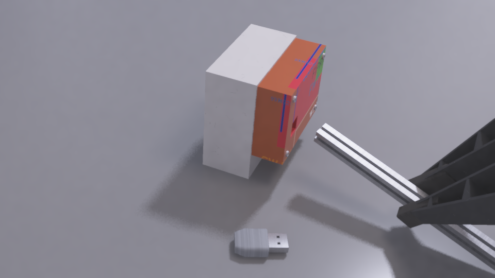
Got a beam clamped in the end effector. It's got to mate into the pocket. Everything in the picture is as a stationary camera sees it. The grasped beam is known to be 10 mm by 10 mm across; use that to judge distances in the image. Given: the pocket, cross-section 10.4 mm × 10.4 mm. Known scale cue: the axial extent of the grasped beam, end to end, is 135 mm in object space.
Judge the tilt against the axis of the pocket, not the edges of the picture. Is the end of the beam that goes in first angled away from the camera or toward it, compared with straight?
away

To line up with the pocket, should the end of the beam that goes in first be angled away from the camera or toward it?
toward

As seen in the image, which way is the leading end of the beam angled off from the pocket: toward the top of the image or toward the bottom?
top
